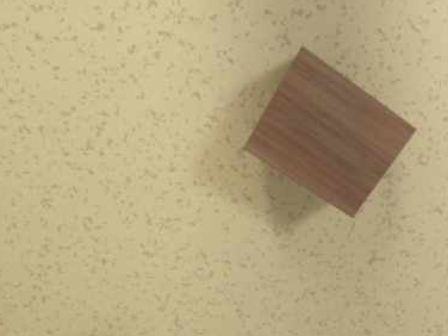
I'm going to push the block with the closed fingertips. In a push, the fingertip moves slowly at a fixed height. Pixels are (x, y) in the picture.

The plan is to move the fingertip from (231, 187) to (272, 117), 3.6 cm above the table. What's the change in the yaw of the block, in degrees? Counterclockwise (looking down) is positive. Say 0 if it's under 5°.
-25
